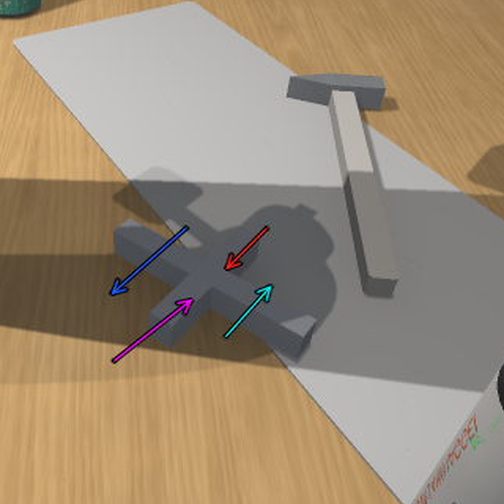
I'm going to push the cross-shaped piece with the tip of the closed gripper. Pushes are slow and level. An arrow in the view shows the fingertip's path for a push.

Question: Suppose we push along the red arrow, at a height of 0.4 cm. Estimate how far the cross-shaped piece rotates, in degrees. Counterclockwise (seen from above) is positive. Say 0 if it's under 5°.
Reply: 0
